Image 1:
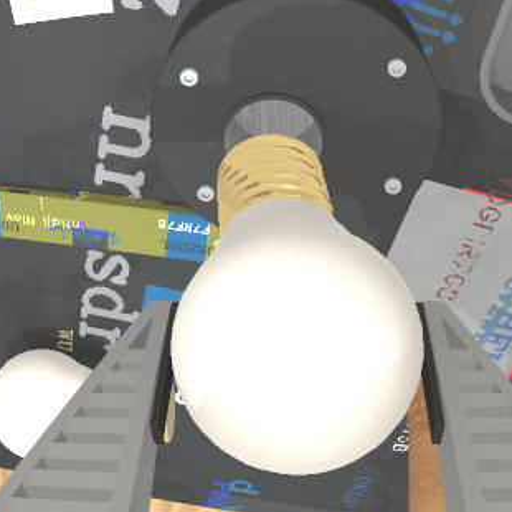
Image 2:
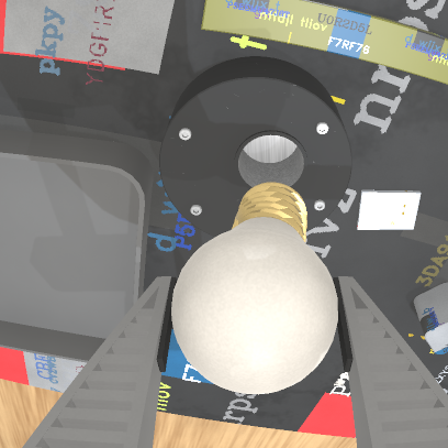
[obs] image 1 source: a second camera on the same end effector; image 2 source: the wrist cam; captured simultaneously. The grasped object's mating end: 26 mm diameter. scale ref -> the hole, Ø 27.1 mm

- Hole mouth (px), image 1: (273, 143)
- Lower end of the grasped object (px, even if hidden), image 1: (268, 176)
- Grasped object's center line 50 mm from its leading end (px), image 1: (294, 327)
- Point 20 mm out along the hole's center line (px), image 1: (270, 181)
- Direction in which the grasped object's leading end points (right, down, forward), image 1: [-0.12, -0.74, 0.66]
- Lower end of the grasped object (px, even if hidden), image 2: (273, 210)
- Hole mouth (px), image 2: (271, 164)
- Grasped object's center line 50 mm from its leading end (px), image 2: (257, 298)
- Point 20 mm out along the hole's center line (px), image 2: (272, 190)
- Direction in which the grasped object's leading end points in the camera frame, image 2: [0.12, -0.65, 0.75]
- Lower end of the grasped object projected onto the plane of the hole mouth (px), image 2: (271, 175)
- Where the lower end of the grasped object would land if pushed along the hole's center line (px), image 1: (272, 126)
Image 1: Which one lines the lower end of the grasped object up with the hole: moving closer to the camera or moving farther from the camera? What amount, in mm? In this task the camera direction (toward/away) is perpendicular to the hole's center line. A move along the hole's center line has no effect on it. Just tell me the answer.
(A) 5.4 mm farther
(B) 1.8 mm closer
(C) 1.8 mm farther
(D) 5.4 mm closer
A
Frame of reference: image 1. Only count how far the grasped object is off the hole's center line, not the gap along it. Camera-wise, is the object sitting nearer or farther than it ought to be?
nearer
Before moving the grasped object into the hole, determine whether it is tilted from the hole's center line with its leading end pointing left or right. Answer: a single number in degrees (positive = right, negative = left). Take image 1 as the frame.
-7
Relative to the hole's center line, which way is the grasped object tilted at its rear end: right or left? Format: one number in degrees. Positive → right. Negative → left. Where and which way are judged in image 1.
7
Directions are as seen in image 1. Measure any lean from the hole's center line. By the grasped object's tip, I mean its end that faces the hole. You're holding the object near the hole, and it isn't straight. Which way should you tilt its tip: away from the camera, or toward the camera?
away
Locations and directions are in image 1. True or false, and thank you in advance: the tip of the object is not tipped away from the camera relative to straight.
True
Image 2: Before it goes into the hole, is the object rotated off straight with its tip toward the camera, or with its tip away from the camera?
It's rotated with its tip away from the camera.
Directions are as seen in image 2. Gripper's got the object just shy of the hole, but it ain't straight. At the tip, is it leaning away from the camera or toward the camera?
Away
